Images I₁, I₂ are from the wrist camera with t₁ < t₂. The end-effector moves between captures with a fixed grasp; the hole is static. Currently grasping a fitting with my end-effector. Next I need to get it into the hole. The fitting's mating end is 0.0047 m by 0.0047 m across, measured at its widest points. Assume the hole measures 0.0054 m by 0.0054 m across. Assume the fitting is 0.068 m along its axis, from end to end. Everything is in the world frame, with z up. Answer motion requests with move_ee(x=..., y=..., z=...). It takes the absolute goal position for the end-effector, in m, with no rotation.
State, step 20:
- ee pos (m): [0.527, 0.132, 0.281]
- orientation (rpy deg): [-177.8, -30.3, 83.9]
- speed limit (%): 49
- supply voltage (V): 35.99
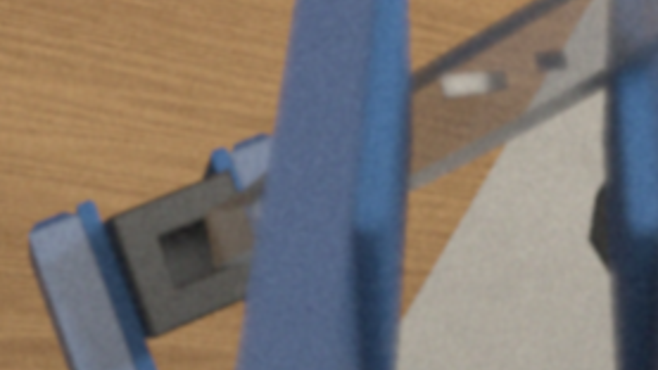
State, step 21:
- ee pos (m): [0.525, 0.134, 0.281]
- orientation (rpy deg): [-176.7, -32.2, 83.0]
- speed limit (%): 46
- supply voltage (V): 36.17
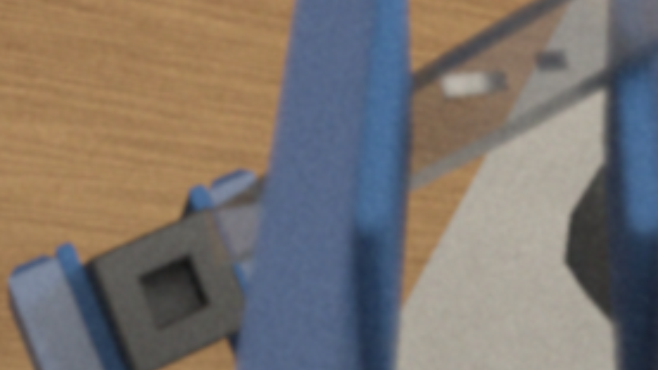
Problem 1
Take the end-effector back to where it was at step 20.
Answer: move_ee(x=0.527, y=0.132, z=0.281)
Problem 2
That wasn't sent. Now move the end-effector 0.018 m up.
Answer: move_ee(x=0.525, y=0.134, z=0.299)
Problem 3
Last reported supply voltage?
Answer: 36.17 V
